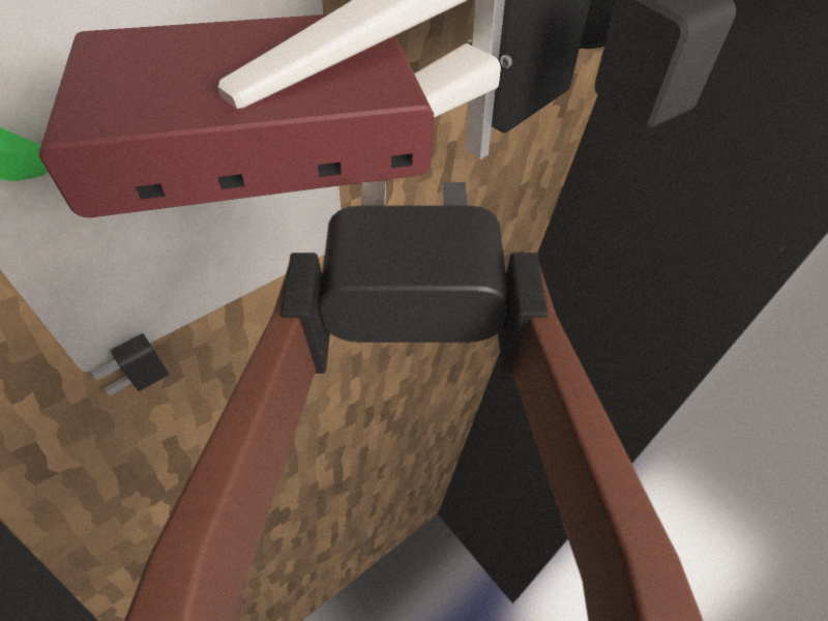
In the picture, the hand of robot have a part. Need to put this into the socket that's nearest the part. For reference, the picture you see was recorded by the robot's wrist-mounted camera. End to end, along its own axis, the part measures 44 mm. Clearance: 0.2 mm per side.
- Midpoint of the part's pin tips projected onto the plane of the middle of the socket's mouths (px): (399, 149)
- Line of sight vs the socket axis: 37 deg
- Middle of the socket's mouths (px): (366, 165)
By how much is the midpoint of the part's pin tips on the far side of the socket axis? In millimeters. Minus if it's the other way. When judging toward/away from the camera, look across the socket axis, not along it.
-1.2
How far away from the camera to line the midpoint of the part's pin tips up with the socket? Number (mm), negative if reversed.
1.2
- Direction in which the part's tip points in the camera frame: [0.00, -0.82, 0.57]
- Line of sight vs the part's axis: 42 deg
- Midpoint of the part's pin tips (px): (414, 186)
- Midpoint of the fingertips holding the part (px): (414, 287)
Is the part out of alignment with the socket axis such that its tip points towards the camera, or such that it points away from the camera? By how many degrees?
0 deg
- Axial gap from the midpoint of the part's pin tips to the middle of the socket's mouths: 17.9 mm
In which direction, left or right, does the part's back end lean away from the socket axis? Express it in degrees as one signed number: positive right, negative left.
-15
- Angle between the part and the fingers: 0 deg
